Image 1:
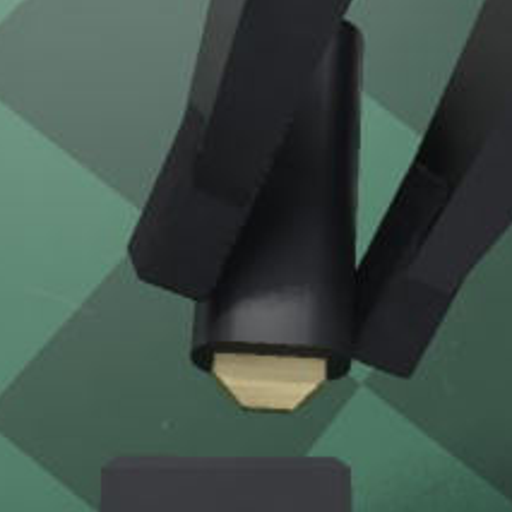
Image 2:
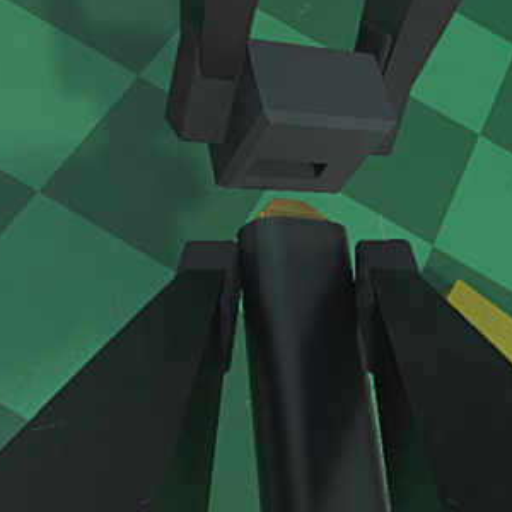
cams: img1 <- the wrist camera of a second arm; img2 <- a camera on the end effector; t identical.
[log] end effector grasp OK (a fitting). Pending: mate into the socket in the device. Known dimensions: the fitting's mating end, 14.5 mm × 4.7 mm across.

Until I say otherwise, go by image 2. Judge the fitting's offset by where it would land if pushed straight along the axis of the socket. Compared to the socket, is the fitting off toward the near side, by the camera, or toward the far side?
Toward the near side, 2.6 mm.
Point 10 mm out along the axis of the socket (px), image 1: (247, 402)
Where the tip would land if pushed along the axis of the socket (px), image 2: (278, 164)

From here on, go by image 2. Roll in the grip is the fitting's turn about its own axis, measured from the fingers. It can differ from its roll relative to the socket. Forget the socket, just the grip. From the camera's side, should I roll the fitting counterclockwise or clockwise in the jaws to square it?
counterclockwise

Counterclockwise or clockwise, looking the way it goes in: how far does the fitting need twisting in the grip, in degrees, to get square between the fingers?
counterclockwise, 27 degrees
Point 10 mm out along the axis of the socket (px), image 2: (298, 213)
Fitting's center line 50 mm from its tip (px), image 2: (322, 483)
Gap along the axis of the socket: 8.5 mm

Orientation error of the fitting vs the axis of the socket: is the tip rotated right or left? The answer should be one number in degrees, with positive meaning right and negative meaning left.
6

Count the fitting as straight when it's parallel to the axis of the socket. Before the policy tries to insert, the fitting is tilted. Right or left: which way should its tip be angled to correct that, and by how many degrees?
Left, 6 degrees
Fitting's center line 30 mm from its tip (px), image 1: (280, 202)
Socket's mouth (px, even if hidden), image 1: (247, 478)
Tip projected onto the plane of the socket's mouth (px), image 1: (267, 476)

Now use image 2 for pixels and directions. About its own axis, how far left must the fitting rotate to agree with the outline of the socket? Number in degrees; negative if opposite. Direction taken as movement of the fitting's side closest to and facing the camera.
2

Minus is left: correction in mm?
1.4 mm

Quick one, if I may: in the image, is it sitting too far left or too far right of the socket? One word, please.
left

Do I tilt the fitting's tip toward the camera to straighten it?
No.
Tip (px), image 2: (288, 202)
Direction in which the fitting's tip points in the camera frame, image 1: [-0.08, 0.93, -0.35]
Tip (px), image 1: (267, 410)
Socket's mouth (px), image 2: (287, 169)

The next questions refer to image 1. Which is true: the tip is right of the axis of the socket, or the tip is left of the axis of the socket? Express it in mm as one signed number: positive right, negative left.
2.5
